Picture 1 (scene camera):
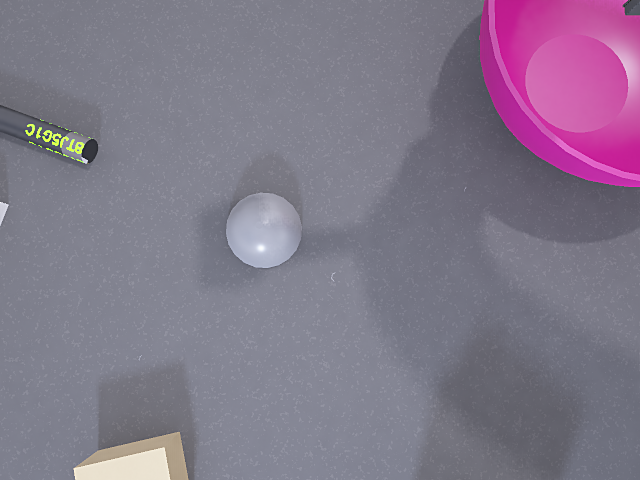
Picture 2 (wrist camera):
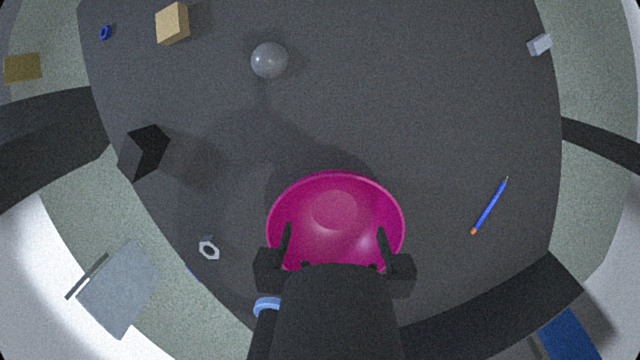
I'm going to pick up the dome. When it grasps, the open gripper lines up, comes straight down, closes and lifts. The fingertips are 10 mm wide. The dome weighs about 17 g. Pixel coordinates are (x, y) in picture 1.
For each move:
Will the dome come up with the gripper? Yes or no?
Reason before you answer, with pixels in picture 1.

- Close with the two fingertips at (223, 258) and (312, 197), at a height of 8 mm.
Way in: clear.
The fingers overlap it by 16 mm from their tips.
Width at the pads: 44 mm
Once gripped, the pads press on it about 20° from head-on.
Weight: about 17 g
Center of mass: (262, 228), 1 mm horizontally from the middle of where it's gripped
The pads can hold that.
Answer: Yes
